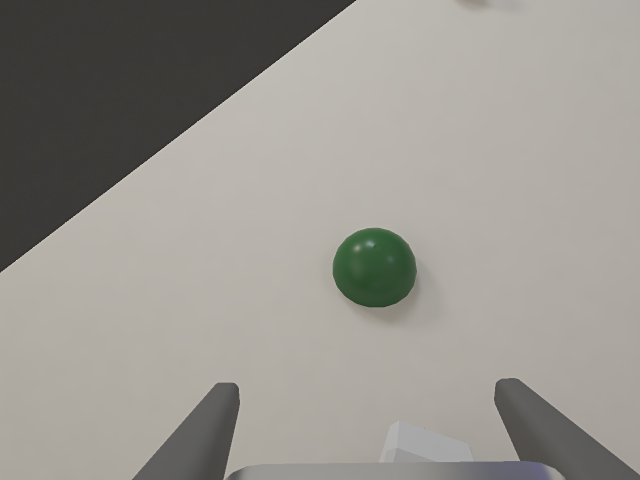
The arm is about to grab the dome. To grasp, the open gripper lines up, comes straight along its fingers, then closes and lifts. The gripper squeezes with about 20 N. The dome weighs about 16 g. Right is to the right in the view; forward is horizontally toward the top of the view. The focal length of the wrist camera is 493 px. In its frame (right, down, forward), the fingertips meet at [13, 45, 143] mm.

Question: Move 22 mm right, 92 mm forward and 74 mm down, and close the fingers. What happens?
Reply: It slips out of the fingers as they lift.

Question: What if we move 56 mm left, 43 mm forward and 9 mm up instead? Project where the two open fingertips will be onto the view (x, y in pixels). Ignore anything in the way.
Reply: [74, 254] and [302, 249]

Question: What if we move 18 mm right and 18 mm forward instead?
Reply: [300, 334] and [540, 330]
